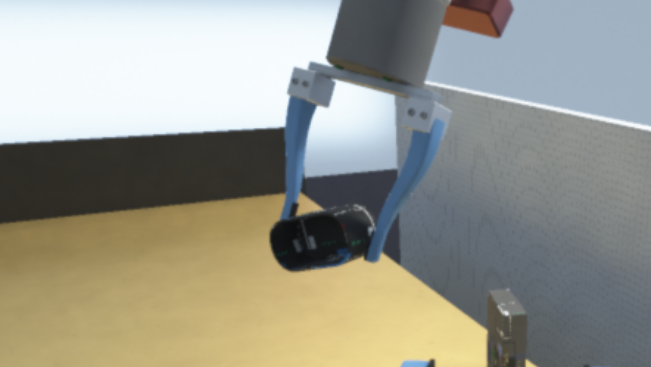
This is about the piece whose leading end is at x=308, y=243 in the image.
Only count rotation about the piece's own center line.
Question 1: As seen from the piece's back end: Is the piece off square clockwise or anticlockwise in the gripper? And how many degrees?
clockwise, 23.8 degrees
